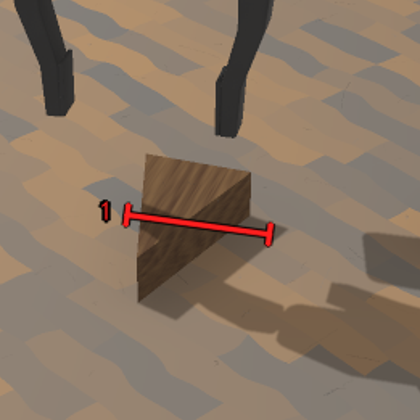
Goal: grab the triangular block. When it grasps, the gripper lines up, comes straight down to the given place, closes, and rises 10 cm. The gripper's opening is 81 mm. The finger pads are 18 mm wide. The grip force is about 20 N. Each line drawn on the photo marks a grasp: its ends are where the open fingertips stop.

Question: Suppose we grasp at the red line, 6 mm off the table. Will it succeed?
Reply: Yes
